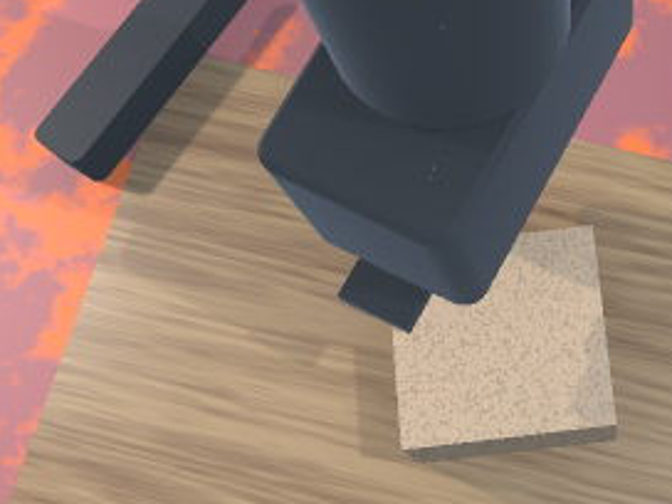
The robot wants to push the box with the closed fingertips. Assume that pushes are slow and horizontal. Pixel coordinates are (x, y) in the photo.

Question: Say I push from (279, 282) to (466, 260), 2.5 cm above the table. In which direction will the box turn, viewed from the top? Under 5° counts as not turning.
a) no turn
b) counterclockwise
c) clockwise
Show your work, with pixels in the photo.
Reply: In the photo, it goes mostly right.
The center of mass is at (504, 347). Projected to the push's height, it's at (501, 339).
The push's line passes above the center of mass.
Pushing right, above the center of mass, turns it clockwise.
Answer: c
